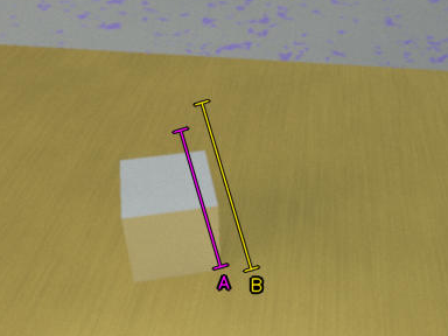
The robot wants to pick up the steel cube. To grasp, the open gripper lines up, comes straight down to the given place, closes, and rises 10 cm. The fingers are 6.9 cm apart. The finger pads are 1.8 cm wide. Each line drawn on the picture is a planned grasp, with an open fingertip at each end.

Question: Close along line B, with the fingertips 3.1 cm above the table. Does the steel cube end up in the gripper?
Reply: No.
